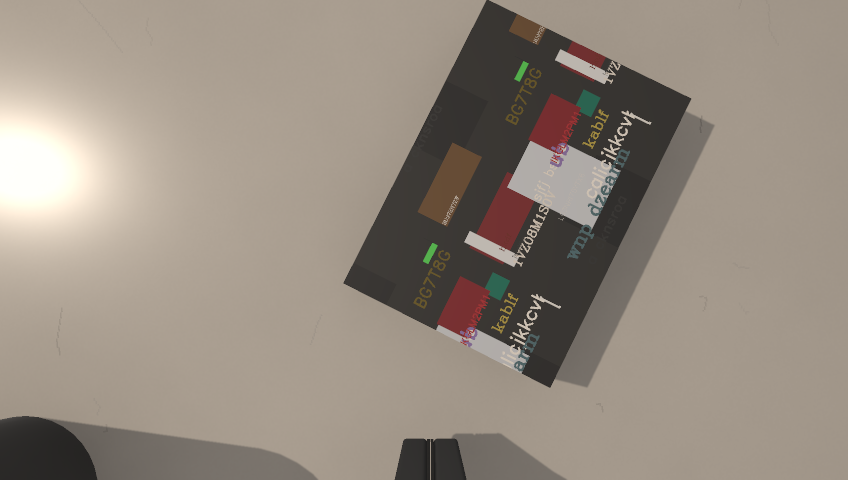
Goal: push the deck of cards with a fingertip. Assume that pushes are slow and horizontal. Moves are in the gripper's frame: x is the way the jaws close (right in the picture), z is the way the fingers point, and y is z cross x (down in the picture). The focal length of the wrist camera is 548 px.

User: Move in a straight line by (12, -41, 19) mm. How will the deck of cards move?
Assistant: It slides along with almost no turn.
